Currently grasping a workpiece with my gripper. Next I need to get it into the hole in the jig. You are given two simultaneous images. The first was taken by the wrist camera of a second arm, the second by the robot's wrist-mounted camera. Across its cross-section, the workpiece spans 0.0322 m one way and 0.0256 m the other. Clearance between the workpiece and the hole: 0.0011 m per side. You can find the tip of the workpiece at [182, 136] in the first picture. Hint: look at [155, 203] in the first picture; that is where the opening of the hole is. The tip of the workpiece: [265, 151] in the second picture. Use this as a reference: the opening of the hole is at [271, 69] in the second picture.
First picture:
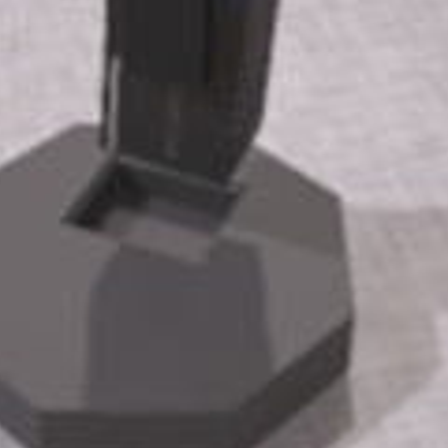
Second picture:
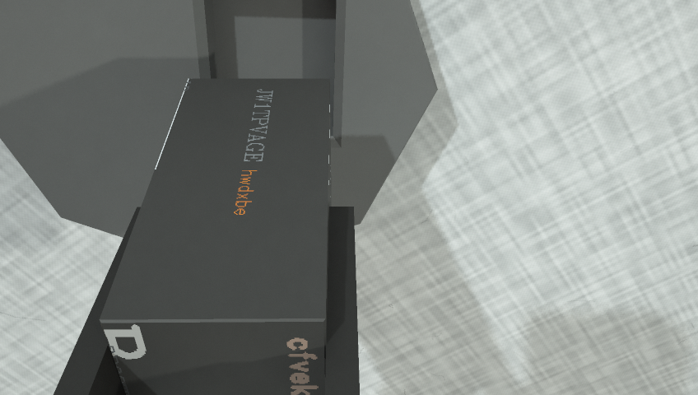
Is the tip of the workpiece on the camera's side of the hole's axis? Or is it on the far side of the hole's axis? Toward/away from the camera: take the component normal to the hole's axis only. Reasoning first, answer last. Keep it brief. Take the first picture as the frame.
The first picture: tip at [182, 136], hole at [155, 203]
The second picture: tip at [265, 151], hole at [271, 69]
Let g be the gap along the axis, d the offset away from the first picture's camera, and s the offset to the right in the first picture
s ≈ 6.7 mm
In the first picture it looks 15.9 mm out along the axis: 0.75 g + 0.66 d - 0.01 s = 15.9
In the second picture it looks 15.6 mm out along the axis: 0.4 g - 0.55 d + 0.73 s = 15.6
Solving: g = 23.4 mm, d = -2.4 mm
So: camera's side
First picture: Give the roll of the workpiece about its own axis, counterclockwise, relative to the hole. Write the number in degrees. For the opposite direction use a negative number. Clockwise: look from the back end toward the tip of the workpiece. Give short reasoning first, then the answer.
Across its tip, its midline runs from [120, 117] to [245, 156]
Matched to the hole, that would run from [121, 116] to [244, 157]
So it's rolled about 2° counterclockwise
So: 2
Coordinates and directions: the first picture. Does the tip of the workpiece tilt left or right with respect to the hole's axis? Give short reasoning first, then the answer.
Tip at [182, 136]
10 mm back along its center line: [185, 104]
If it were straight, that would be at [182, 103]
The difference has a component of 3.1 px right
At about 4.24 px/mm, that's 3.1 / 4.24 = 0.7 mm
Its back end leans asin(0.7 / 10) = 4° that way, so its tip points left
So: left
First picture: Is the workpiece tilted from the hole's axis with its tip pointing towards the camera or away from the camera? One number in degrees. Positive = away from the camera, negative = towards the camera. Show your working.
Tip at [182, 136]
10 mm back along its center line: [185, 104]
If it were straight, that would be at [182, 103]
The difference has a component of 0.8 px towards the camera
At about 2.57 px/mm, that's 0.8 / 2.57 = 0.3 mm
Its back end leans asin(0.3 / 10) = 2° that way, so its tip points away from the camera
So: 2
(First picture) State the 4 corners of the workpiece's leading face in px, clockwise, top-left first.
[141, 88], [262, 125], [226, 189], [99, 148]
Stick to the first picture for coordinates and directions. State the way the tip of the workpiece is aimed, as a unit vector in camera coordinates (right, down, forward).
[-0.05, 0.77, 0.63]
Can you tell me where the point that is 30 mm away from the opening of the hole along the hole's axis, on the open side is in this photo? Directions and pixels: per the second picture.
[257, 135]
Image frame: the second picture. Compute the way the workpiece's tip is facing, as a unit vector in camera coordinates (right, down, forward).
[-0.01, -0.62, 0.78]
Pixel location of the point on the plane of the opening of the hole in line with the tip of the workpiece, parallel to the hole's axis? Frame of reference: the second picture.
[275, 99]
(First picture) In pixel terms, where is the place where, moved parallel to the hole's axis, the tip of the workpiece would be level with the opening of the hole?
[182, 209]
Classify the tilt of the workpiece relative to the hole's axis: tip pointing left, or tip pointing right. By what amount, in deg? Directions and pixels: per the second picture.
1 deg left
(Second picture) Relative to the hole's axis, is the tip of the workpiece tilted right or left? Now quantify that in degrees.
1 deg left
